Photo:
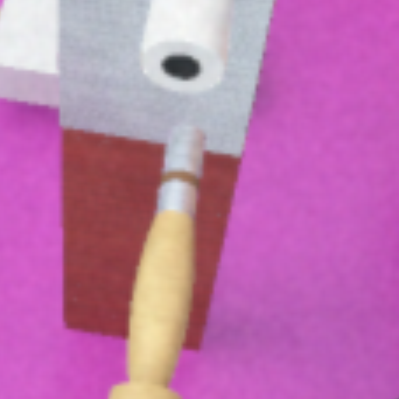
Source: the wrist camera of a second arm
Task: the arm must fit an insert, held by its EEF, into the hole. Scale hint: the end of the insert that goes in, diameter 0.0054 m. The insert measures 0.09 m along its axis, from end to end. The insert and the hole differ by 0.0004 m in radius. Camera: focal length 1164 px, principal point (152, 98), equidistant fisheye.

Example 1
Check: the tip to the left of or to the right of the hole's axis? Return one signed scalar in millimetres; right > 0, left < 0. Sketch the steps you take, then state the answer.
Tip at (187, 134), hole at (181, 67)
Gap along the axis ≈ 10.3 mm
Pushed straight in, it lands at (197, 80)
Its miss has a component of 17.8 px right
Scale that way ≈ 6.67 px/mm
Offset = 17.8 / 6.67 = 2.7 mm
Answer: 2.7
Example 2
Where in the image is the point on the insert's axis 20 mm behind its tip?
(169, 252)
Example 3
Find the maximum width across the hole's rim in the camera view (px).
41
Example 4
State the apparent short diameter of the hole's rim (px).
25
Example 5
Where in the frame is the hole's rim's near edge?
(183, 54)
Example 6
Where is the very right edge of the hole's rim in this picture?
(201, 70)
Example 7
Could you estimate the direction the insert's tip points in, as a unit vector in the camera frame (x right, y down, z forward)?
[0.14, -0.78, 0.60]
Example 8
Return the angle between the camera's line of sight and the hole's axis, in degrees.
51
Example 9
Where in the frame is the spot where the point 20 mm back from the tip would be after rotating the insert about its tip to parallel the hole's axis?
(166, 252)
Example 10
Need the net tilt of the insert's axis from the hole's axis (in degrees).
1
